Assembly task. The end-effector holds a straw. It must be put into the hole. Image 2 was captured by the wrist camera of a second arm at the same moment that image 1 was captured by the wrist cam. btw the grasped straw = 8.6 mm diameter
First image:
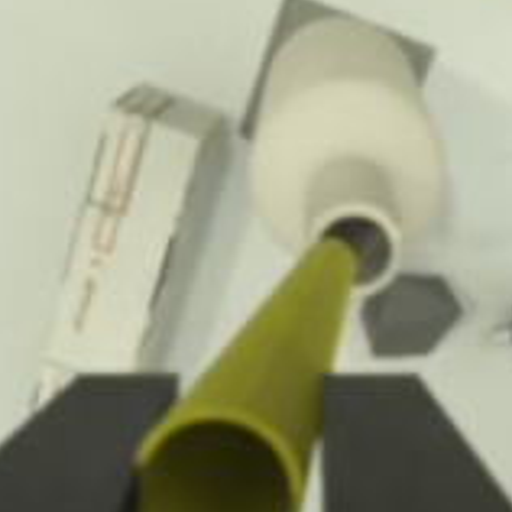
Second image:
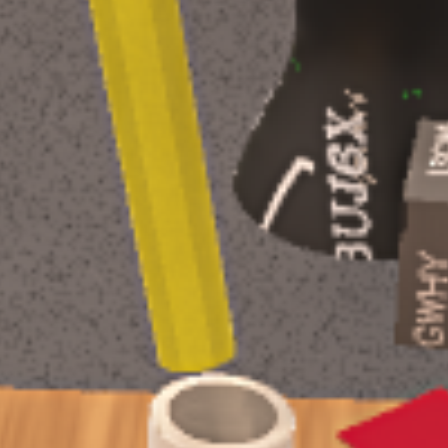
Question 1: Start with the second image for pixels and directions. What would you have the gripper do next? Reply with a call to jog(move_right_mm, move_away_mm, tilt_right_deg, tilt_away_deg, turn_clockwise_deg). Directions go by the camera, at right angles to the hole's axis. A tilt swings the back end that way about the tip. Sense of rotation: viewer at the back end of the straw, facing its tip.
jog(3.3, 2.8, 13, -7, 0)
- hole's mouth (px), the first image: (354, 251)
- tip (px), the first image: (329, 265)
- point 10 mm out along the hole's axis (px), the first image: (355, 271)
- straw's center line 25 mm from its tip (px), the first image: (321, 281)
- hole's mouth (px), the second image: (222, 412)
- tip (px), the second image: (197, 355)
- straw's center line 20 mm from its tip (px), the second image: (165, 175)
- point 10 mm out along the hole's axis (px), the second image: (228, 335)
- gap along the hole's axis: 9 mm
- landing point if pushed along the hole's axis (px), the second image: (193, 424)
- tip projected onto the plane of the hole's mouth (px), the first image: (328, 247)
